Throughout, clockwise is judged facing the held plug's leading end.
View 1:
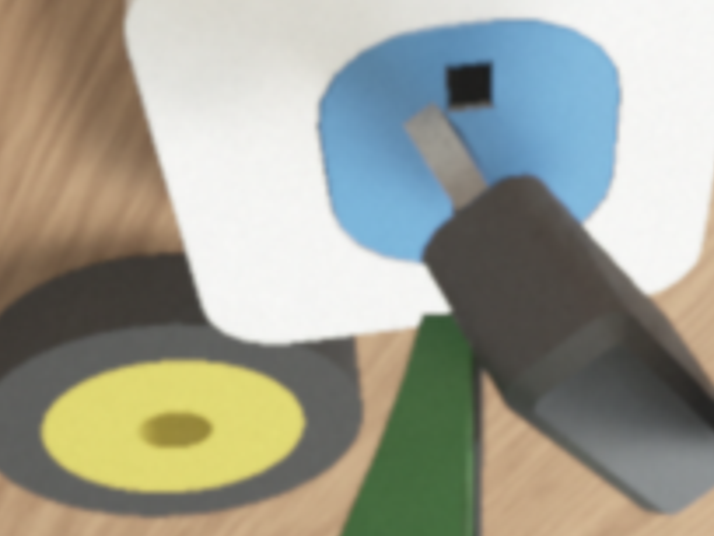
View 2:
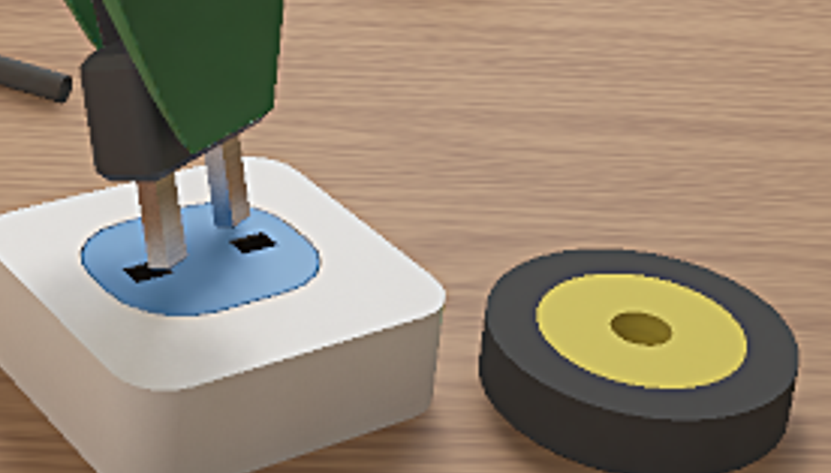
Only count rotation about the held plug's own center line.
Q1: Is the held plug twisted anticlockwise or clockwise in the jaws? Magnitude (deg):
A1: clockwise, 28.4°
